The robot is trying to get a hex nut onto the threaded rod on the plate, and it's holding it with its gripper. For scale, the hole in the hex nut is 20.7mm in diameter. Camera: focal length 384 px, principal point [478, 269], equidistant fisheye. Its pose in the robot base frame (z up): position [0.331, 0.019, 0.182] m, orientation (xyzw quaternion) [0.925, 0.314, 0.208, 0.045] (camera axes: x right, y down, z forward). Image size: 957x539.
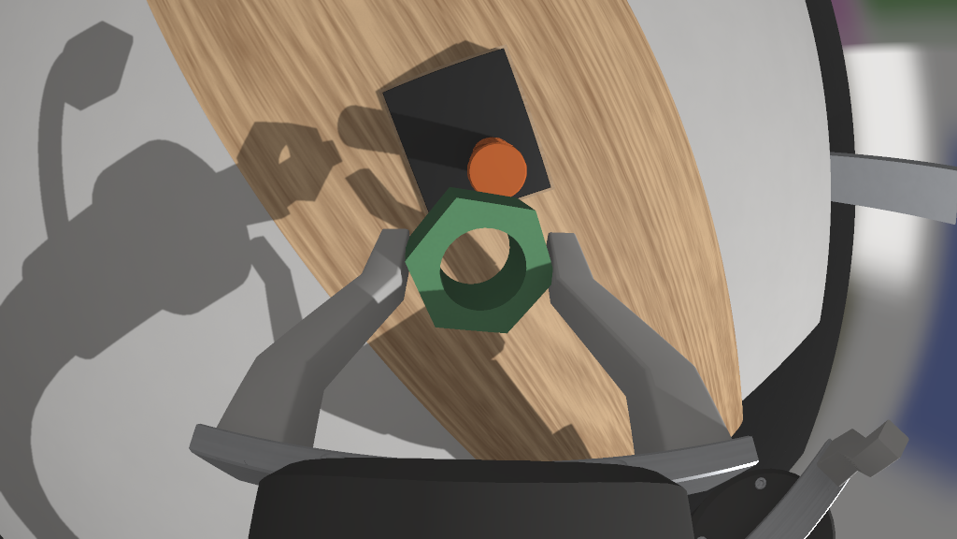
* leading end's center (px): [473, 249]
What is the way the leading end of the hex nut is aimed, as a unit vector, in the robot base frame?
[0.07, 0.22, -0.97]
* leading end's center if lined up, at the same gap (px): [501, 182]
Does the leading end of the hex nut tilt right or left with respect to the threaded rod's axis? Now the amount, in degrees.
left, 9.7°
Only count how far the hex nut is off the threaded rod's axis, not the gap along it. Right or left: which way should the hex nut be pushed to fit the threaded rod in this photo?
It should be pushed to the right.
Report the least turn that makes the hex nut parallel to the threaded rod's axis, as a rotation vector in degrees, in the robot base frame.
[7, -7, -1]
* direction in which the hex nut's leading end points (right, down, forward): [-0.16, -0.35, 0.92]
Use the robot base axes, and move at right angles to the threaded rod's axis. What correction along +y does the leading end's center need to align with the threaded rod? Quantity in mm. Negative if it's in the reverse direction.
17.9
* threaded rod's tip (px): [497, 171]
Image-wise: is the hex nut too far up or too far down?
Too far down
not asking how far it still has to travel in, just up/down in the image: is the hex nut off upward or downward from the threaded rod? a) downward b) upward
a
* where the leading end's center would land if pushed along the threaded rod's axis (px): [474, 226]
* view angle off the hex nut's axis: 19.5°
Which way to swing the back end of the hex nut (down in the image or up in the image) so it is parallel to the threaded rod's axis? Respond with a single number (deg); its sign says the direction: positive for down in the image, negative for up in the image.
0.4
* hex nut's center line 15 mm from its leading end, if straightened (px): [471, 268]
